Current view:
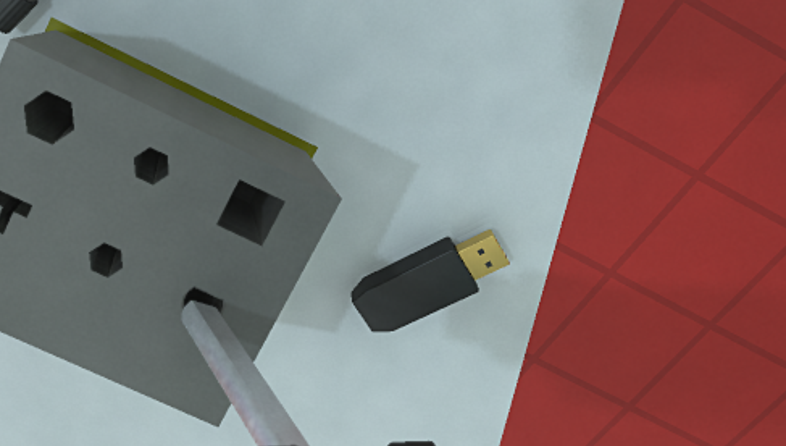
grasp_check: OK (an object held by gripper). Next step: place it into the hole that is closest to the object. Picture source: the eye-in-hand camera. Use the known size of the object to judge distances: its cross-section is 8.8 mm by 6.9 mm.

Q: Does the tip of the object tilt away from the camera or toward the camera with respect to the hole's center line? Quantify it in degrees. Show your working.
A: Tip at (198, 311)
30 mm back along its center line: (252, 395)
If it were straight, that would be at (199, 368)
The difference has a component of 36.5 px away from the camera
At about 4.54 px/mm, that's 36.5 / 4.54 = 8.0 mm
Its rear end leans asin(8.0 / 30) = 15° that way, so its tip points toward the camera
Answer: toward, 15 deg
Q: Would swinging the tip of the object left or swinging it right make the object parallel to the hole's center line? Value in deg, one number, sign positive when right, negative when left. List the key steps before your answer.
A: Tip at (198, 311)
30 mm back along its center line: (252, 395)
If it were straight, that would be at (199, 368)
The difference has a component of 53.0 px right
At about 4.93 px/mm, that's 53.0 / 4.93 = 10.8 mm
Its rear end leans asin(10.8 / 30) = 21° that way, so its tip points left
Answer: 21
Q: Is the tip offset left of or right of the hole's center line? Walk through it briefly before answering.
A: Tip at (198, 311), hole at (203, 304)
Gap along the axis ≈ 2.4 mm
Pushed straight in, it lands at (197, 307)
Its miss has a component of 5.4 px left
Scale that way ≈ 4.18 px/mm
Offset = 5.4 / 4.18 = 1.3 mm
Answer: left
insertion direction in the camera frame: [-0.01, -0.22, 0.97]
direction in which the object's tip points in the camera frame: [-0.38, -0.45, 0.81]
